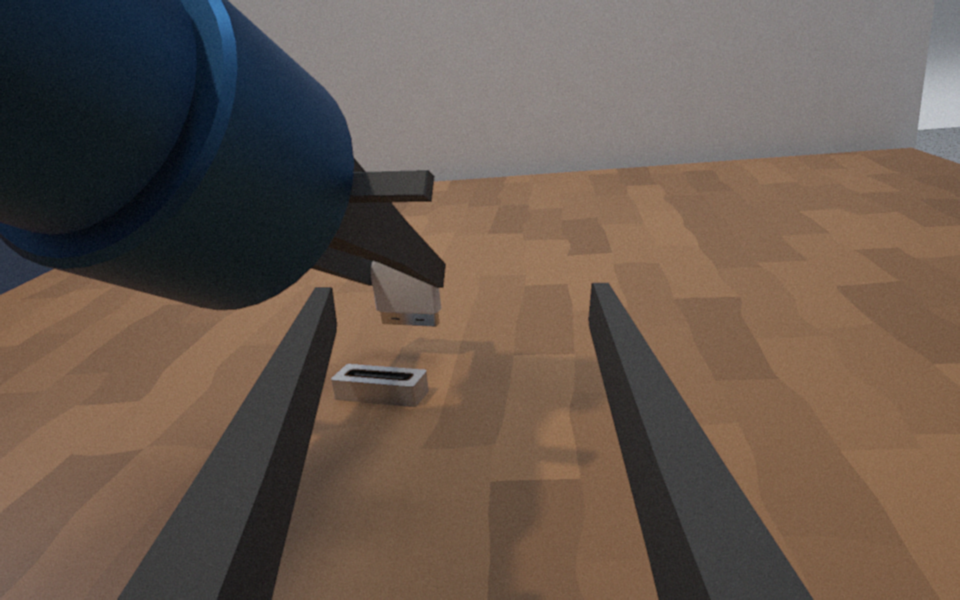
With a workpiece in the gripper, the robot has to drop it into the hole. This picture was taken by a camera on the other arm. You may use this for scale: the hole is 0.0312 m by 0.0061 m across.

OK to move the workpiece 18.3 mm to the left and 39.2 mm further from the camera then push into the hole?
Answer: Not yet. That move goes the wrong way. Move the workpiece 18.3 mm to the left and 39.2 mm nearer to the camera. Then push it straight in.
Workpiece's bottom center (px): (410, 323)
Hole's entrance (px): (378, 374)
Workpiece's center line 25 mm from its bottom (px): (404, 276)
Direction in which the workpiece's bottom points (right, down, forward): [0.09, 0.93, 0.35]
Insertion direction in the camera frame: [0.09, 0.93, 0.35]
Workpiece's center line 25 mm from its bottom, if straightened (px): (404, 276)
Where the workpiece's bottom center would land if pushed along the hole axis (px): (412, 335)
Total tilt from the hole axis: 0°
